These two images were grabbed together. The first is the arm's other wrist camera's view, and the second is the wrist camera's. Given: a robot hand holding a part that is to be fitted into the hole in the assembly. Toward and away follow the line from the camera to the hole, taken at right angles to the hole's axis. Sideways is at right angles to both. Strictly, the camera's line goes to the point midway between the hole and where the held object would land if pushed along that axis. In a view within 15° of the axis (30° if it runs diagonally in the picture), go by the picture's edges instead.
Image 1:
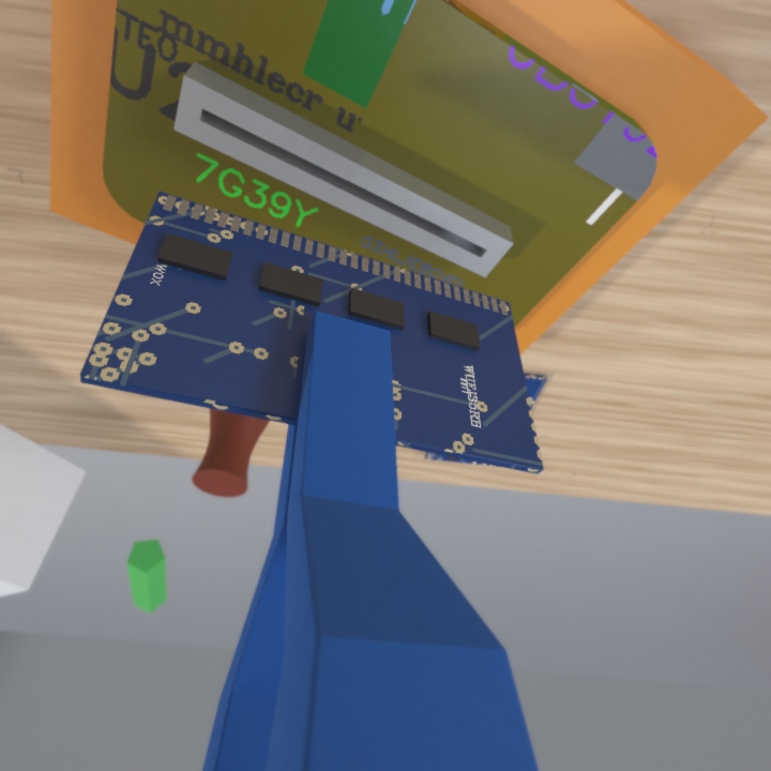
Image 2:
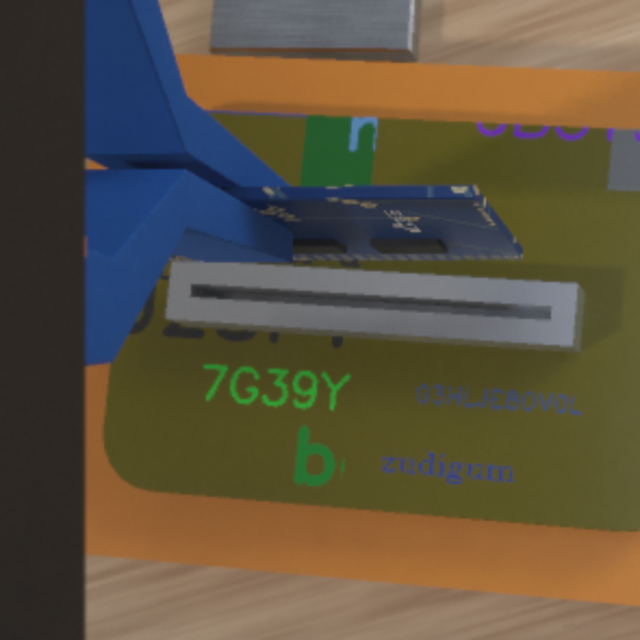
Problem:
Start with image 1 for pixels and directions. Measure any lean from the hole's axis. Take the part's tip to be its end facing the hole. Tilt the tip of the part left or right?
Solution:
Right
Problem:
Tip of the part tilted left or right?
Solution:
Left
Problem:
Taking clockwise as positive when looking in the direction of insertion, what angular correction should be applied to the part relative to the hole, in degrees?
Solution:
4.6°
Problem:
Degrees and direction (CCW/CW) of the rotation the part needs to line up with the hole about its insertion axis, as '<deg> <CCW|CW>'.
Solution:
4.6 CW
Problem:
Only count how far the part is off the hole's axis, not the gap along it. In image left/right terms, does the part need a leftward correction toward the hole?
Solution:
Yes
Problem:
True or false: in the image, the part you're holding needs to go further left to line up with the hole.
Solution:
True
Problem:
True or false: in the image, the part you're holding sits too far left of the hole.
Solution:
False
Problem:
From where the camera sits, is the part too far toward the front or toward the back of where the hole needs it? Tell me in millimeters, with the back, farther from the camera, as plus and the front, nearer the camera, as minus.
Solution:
-2 mm
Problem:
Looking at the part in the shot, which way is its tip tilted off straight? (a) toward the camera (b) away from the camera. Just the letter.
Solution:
a
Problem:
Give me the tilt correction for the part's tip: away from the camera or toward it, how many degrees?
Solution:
Away from the camera, 4.0°
